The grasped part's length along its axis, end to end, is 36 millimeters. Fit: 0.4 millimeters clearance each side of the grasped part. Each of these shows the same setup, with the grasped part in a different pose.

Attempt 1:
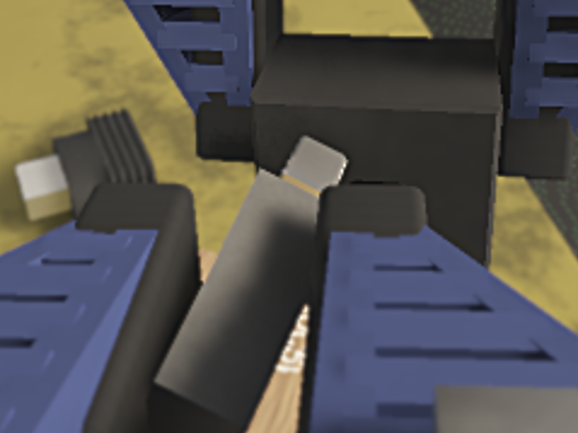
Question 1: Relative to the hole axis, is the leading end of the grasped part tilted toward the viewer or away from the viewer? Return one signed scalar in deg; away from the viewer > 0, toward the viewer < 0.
-1
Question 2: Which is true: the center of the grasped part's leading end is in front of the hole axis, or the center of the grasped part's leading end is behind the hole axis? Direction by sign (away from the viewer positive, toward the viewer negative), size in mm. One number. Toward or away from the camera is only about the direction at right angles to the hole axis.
-4.3
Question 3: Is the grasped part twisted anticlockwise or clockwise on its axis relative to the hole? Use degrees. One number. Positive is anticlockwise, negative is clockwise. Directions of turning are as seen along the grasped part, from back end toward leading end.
-25
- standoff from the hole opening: 1.5 mm

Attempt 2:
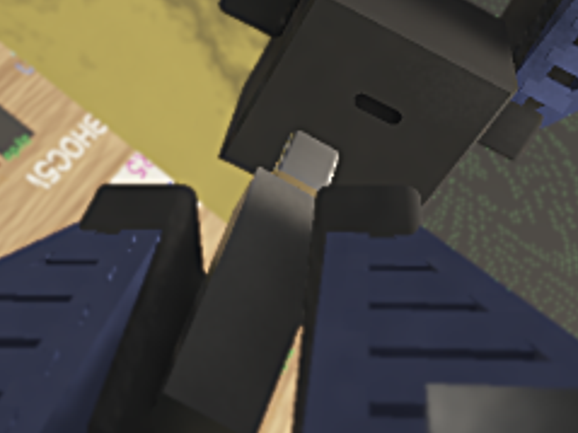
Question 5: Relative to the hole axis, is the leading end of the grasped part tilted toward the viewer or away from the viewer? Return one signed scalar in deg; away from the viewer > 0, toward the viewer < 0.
2
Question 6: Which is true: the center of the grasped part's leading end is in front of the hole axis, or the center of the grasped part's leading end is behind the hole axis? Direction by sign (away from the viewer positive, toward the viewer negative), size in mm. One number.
-2.4
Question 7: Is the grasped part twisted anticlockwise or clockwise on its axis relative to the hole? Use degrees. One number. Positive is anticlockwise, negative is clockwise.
1
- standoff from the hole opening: 12.2 mm

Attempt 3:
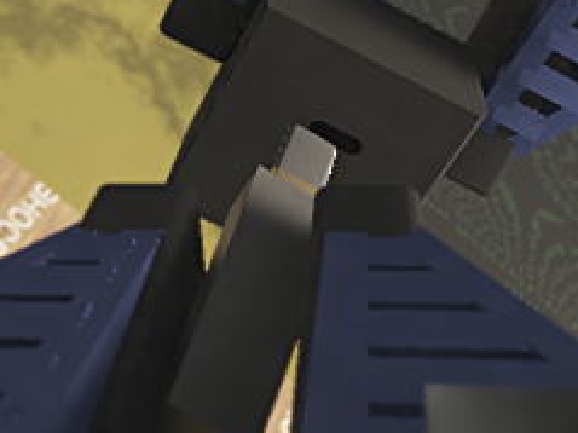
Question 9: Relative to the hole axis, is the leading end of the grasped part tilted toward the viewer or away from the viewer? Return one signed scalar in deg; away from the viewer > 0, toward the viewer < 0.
-6
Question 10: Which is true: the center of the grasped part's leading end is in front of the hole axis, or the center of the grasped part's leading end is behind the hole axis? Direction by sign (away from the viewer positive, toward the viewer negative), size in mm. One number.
-0.9
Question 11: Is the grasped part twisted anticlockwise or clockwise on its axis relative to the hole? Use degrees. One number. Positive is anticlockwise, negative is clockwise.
-1
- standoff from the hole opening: 2.5 mm

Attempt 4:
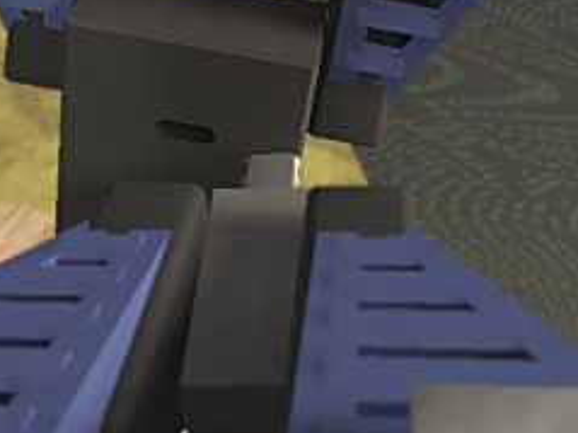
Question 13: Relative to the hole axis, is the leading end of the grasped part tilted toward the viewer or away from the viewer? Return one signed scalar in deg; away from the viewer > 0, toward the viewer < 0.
5
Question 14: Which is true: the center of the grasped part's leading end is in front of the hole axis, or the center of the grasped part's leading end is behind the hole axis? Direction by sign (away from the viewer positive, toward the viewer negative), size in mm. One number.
0.0
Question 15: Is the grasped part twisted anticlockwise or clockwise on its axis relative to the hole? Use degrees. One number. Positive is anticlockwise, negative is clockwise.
11
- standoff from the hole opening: 0.3 mm
